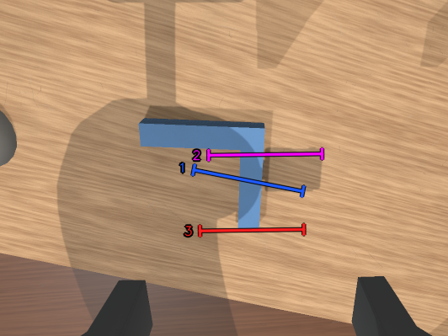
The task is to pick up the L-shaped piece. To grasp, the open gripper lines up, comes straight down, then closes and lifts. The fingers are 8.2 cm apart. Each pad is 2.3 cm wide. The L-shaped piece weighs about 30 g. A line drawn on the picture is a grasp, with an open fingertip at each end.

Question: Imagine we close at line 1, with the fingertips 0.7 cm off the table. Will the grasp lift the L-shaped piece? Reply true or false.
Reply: true
